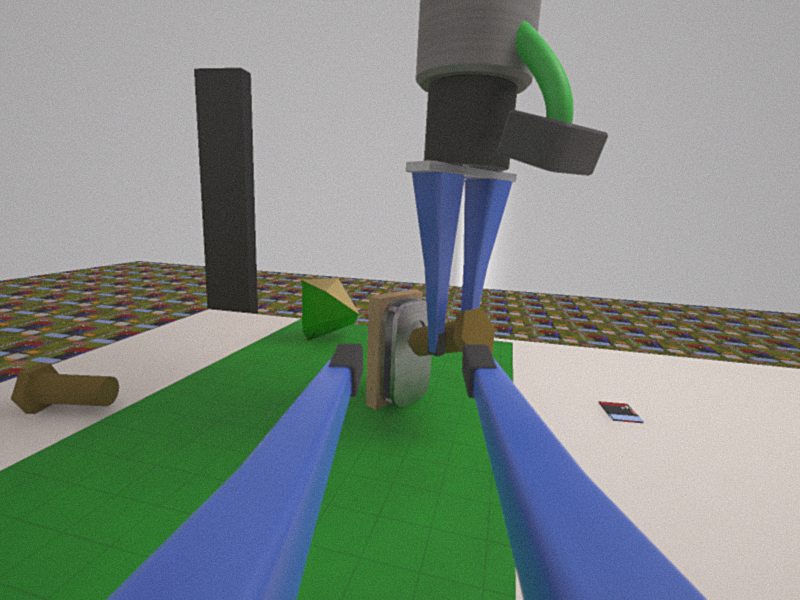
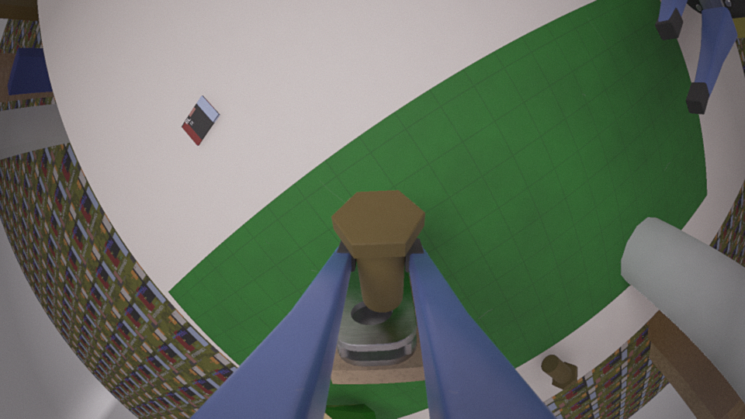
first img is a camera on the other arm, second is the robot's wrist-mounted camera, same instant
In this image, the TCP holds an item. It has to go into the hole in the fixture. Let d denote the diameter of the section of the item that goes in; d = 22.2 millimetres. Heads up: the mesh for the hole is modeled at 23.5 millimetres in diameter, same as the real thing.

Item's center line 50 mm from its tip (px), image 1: x=470, y=334
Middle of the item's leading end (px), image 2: x=382, y=295
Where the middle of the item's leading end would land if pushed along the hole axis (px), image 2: x=383, y=308
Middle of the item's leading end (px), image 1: x=419, y=341
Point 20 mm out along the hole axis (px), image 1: x=436, y=340
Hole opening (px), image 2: x=371, y=311

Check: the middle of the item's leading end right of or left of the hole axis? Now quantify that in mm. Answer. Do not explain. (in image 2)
Right, 7 mm
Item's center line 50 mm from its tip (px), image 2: x=378, y=227
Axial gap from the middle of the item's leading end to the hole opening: 9 mm
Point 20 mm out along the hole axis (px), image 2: x=367, y=281
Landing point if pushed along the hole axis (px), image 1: x=411, y=339

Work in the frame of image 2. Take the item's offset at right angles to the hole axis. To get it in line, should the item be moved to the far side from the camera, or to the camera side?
To the camera side, 2 mm.

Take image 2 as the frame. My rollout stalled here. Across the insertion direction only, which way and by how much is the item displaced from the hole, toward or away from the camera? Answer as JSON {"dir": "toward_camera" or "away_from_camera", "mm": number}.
{"dir": "away_from_camera", "mm": 2}
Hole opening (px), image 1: x=416, y=334

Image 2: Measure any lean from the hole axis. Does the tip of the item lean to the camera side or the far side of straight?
It leans to the far side, by 21.3°.

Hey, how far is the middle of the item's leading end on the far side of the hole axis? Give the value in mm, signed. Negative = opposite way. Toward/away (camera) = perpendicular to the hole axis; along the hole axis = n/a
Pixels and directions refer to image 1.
-5

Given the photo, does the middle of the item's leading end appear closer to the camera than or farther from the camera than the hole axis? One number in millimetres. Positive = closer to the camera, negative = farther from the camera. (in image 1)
5

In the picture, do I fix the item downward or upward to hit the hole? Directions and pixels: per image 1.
Fix it upward in the picture.

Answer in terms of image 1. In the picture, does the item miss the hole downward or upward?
It misses downward in the picture.
